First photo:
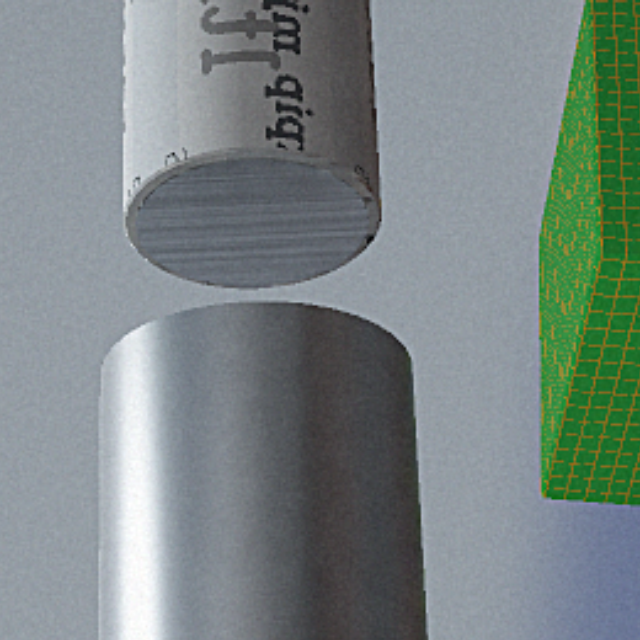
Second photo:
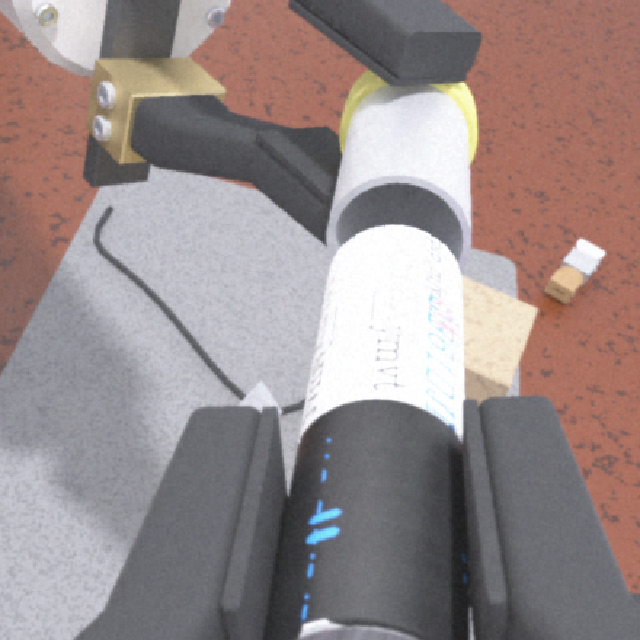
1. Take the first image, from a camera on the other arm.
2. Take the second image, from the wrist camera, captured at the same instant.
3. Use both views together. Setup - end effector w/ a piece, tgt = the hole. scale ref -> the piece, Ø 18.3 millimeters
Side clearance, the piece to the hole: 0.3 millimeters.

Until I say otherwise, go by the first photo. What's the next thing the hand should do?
It's lined up and straight, so slide it straight in.
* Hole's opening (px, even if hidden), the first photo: [256, 377]
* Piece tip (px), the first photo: [252, 227]
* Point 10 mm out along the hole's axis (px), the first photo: [253, 248]
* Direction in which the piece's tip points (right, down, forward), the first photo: [0.02, 0.95, -0.32]
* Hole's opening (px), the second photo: [398, 241]
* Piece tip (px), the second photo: [394, 283]
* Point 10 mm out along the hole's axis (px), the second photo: [395, 277]
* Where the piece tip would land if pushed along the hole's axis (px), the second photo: [398, 241]
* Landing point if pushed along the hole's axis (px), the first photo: [256, 377]
